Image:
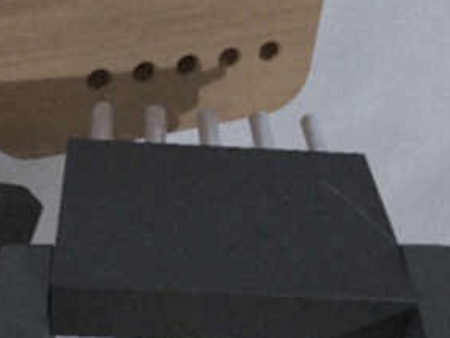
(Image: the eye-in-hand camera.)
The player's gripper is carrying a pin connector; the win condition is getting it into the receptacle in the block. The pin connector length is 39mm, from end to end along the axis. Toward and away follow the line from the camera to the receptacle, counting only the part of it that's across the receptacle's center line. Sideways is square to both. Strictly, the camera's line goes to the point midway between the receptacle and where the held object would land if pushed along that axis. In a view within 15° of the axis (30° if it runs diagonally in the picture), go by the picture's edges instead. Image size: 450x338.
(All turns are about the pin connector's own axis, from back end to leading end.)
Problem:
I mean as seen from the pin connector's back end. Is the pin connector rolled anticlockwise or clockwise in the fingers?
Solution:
Clockwise

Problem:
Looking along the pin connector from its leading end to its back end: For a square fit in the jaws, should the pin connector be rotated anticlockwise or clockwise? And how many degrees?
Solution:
Clockwise, 4°

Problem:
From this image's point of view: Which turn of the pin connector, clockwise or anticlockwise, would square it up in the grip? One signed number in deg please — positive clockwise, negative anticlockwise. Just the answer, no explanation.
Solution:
-4

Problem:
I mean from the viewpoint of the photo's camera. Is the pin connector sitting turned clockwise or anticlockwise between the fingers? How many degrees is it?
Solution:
Clockwise, 4°
